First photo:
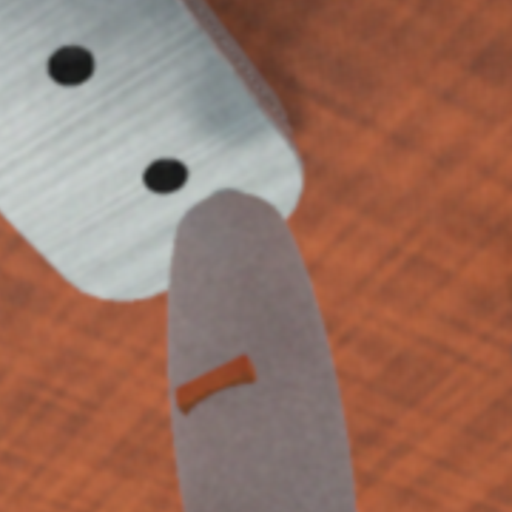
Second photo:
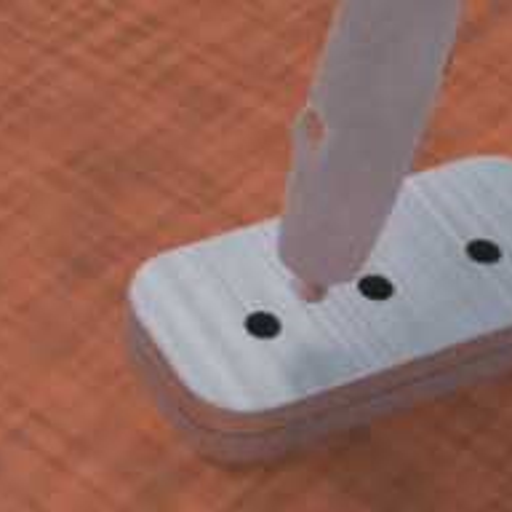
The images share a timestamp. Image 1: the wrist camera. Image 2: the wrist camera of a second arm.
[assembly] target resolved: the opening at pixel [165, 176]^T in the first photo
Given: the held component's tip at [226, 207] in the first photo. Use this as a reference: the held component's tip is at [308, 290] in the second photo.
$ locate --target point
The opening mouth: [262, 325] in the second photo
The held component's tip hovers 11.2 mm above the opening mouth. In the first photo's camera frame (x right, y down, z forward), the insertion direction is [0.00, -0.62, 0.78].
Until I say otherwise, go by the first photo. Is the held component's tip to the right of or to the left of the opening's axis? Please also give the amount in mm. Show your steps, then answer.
Tip at [226, 207], opening at [165, 176]
Gap along the axis ≈ 11.2 mm
Pushed straight in, it lands at [210, 141]
Its miss has a component of 50.8 px to the right
Scale that way ≈ 9.65 px/mm
Offset = 50.8 / 9.65 = 5.3 mm
Final answer: 5.3 mm right
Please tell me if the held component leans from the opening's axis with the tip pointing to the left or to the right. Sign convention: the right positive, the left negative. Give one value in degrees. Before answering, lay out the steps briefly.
Tip at [226, 207]
30 mm back along its center line: [256, 420]
If it were straight, that would be at [284, 438]
The difference has a component of 23.7 px to the left
At about 12.92 px/mm, that's 23.7 / 12.92 = 1.8 mm
Its tail end leans asin(1.8 / 30) = 3° that way, so its tip points to the right
Final answer: 3
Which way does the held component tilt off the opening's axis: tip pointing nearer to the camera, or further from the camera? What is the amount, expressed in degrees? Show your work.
If it were straight, the held component would be seen about 39° from end-on
It's seen about 34° from end-on
Its tail end leans 39 - 34 = 5° nearer to the camera, so its tip points further from the camera
Final answer: 5° further
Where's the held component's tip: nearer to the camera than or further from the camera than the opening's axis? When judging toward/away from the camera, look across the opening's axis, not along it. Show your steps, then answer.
The first photo: tip at [226, 207], opening at [165, 176]
The second photo: tip at [308, 290], opening at [262, 325]
Let g be the gap along the axis, d the offset away from the first photo's camera, and s the offset to the right in the first photo
s ≈ 5.3 mm
In the first photo it looks 4.1 mm out along the axis: 0.6 g + 0.8 d - 0.02 s = 4.1
In the second photo it looks 5.1 mm out along the axis: 0.72 g - 0.2 d - 0.67 s = 5.1
Solving: g = 11.2 mm, d = -3.1 mm
Final answer: Nearer
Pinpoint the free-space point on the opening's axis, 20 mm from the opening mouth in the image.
[190, 302]
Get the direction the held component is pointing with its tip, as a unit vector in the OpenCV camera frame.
[0.08, -0.57, 0.82]
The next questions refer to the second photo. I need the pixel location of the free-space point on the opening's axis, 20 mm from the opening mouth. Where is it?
[289, 204]
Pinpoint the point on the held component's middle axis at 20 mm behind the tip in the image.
[353, 152]
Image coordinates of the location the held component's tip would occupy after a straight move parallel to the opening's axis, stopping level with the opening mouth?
[292, 355]
